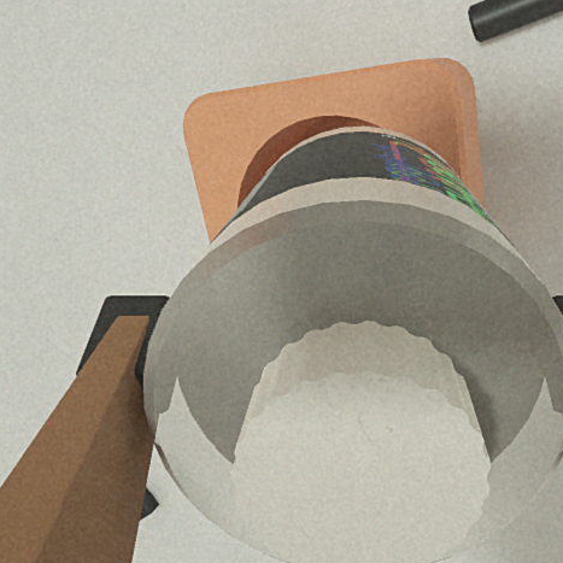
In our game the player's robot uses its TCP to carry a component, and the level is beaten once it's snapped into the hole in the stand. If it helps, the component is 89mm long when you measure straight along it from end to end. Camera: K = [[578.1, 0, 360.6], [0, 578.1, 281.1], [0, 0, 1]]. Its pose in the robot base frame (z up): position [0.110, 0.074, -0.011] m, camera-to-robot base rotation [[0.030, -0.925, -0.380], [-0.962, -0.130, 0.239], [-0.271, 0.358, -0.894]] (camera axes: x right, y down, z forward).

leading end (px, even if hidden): (361, 242)
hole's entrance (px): (337, 228)
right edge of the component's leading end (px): (467, 242)
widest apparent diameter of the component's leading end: 212 px
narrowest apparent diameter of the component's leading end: 202 px
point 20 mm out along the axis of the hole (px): (312, 251)
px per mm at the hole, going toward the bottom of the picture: 3.5
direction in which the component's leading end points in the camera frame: [0.00, -0.37, 0.93]
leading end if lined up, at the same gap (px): (325, 239)
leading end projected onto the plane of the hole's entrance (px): (371, 231)

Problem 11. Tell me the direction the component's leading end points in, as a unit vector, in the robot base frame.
[-0.01, 0.27, -0.96]

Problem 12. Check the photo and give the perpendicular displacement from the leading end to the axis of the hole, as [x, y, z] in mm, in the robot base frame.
[-0.3, 9.7, 0.0]

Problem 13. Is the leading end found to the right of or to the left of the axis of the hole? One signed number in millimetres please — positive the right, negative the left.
9.8

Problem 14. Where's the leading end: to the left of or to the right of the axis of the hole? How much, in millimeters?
9.8 mm right

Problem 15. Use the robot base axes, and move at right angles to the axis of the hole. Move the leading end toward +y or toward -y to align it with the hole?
+y

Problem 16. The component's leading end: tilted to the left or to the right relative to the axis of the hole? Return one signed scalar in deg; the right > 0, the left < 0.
-16

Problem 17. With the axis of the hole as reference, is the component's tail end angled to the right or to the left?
right

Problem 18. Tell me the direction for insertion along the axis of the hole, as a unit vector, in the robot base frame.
[0.00, 0.00, -1.00]
